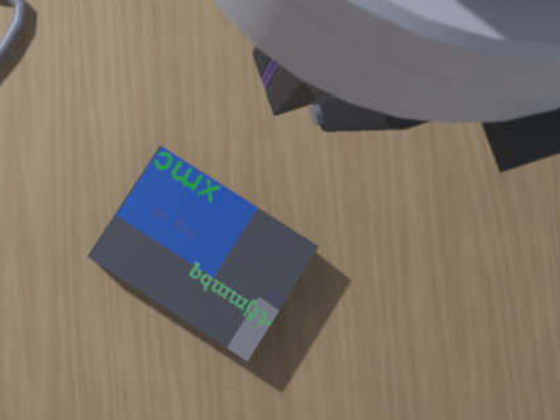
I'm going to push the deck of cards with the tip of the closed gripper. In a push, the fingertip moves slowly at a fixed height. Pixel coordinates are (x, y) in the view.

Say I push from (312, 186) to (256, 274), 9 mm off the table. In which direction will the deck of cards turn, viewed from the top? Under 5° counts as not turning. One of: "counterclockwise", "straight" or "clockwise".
clockwise
